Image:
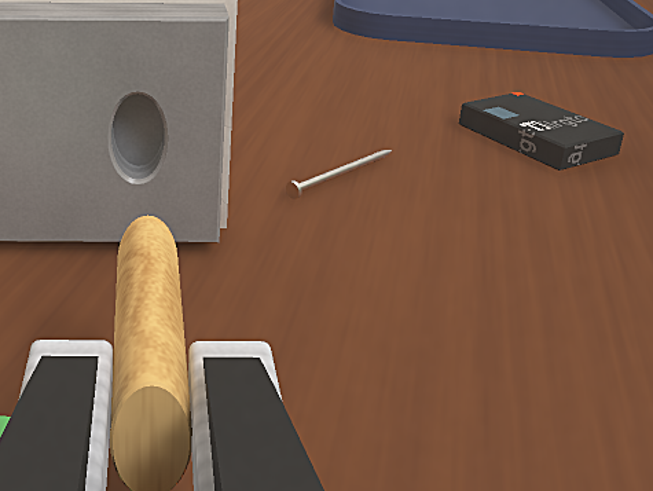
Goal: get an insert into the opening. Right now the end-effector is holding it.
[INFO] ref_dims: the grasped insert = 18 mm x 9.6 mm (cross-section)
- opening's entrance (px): (137, 139)
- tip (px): (147, 263)
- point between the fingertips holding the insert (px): (150, 367)
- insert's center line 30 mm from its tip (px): (150, 411)
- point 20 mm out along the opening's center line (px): (135, 183)
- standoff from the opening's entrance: 42 mm
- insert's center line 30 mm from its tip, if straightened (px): (145, 404)
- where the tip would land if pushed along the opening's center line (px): (149, 151)
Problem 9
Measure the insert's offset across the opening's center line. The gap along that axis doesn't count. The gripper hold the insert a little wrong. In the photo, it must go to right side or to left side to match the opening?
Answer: Left side
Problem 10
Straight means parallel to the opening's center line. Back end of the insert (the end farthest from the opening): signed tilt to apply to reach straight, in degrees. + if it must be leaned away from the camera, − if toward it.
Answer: -2°
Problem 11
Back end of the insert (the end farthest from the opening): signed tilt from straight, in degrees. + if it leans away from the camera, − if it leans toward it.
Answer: 2°
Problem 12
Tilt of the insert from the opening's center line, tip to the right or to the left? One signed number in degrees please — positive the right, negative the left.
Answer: -1
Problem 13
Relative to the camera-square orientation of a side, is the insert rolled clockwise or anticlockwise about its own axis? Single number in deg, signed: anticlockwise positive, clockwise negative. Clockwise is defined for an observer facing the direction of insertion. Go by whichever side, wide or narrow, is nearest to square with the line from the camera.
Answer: -1
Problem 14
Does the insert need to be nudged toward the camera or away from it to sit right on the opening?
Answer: Toward it
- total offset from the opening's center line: 4 mm
